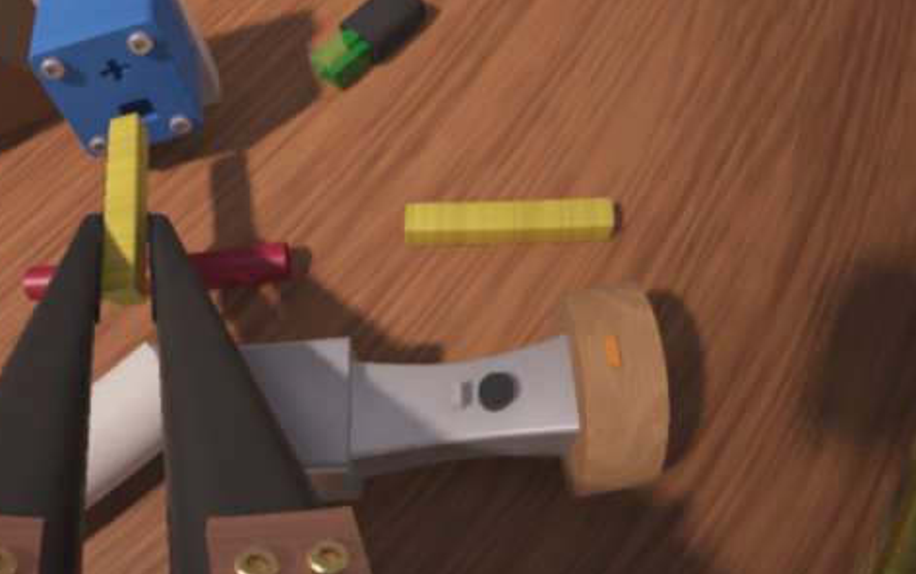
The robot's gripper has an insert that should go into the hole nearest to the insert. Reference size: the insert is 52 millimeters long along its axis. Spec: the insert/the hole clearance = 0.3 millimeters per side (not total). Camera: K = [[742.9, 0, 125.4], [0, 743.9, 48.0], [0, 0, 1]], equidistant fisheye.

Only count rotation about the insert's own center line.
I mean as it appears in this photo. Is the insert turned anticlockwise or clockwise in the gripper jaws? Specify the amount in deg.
anticlockwise, 23°
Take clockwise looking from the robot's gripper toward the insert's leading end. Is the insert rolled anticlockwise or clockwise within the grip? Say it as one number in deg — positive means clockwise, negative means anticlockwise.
-23
